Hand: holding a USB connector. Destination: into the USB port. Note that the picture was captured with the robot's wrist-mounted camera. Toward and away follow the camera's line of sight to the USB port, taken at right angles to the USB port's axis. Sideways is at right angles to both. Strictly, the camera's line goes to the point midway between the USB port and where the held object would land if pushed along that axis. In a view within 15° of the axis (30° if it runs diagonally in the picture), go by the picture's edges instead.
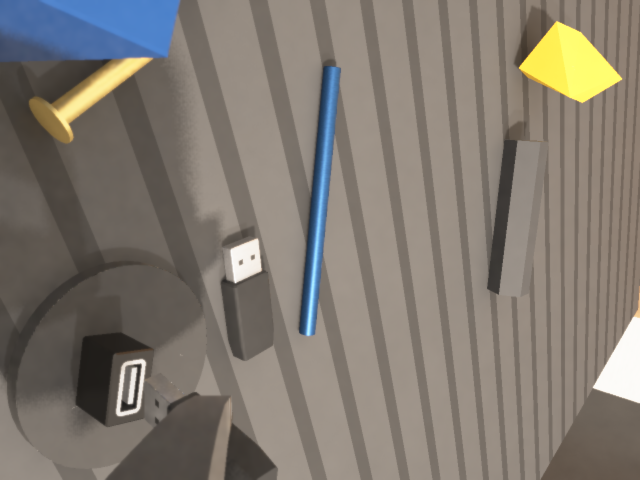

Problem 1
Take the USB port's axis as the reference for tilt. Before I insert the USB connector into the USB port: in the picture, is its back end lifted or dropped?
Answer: Dropped
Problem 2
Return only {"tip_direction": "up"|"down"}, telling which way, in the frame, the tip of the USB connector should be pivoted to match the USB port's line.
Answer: {"tip_direction": "down"}
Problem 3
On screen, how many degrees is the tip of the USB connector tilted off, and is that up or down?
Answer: 9°, up
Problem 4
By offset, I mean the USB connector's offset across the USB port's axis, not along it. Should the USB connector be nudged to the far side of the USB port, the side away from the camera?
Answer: Yes
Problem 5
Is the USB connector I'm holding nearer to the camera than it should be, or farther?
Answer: It's nearer than it should be.
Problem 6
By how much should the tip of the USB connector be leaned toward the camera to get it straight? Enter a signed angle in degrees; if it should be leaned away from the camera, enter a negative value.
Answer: -7°
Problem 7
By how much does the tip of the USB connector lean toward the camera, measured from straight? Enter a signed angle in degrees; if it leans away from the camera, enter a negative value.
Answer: 7°
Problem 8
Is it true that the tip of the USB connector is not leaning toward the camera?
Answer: No
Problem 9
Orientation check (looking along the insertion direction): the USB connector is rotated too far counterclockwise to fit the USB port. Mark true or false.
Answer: True
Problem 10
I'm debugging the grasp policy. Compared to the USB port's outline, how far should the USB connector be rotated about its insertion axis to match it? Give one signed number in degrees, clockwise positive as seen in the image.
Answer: 15°
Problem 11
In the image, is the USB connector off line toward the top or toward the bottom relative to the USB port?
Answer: Toward the top
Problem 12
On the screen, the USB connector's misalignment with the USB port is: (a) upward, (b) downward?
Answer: (a) upward
